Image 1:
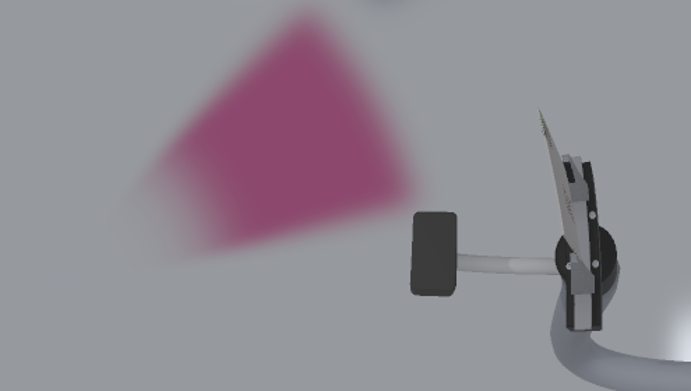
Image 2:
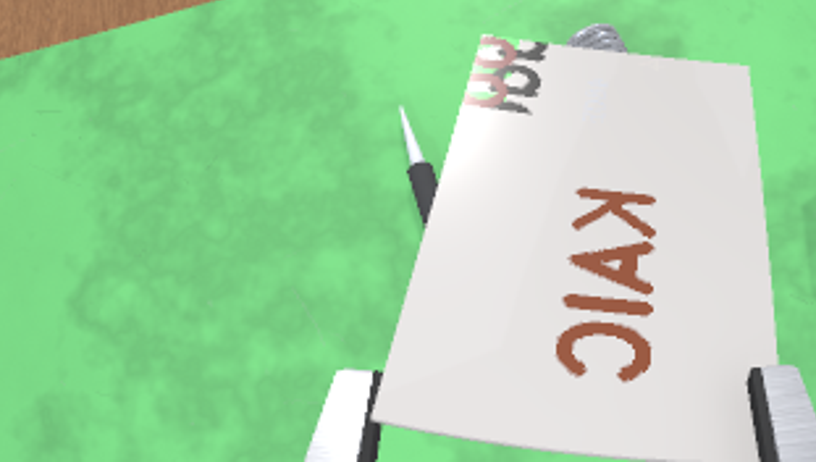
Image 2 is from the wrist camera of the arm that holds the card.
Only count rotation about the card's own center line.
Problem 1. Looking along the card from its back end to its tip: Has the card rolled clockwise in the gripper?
Yes
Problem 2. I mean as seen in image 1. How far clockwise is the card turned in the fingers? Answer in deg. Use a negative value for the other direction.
-5
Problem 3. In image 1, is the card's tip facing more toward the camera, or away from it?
Toward
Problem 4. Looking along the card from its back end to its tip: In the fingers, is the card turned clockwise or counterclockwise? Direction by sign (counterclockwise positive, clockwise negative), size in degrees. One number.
-5
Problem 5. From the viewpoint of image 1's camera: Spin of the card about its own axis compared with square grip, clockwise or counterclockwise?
Counterclockwise
